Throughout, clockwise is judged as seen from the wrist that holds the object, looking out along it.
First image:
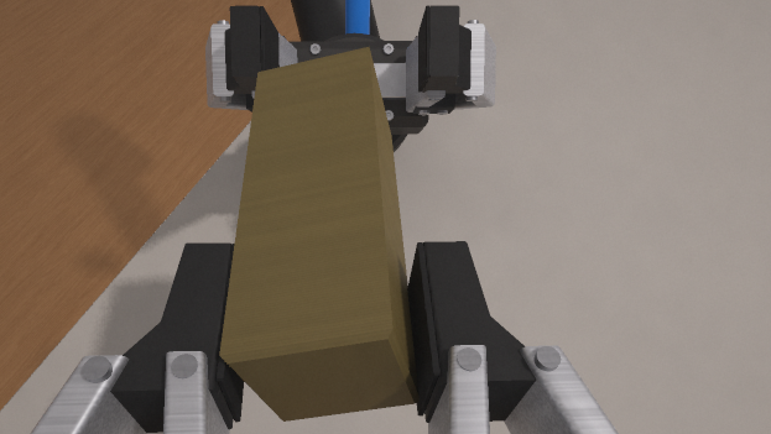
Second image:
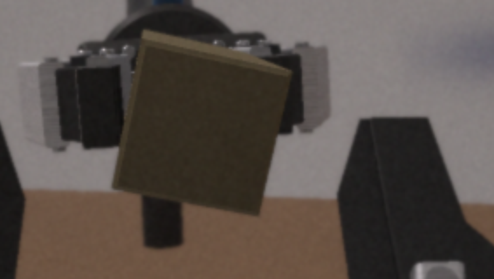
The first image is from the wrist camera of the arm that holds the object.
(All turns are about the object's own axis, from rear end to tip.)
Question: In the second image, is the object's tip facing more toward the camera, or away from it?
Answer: toward
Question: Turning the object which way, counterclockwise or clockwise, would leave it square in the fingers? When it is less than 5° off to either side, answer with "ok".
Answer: clockwise
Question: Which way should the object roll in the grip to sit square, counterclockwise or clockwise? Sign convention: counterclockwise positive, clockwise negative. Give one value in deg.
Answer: -16
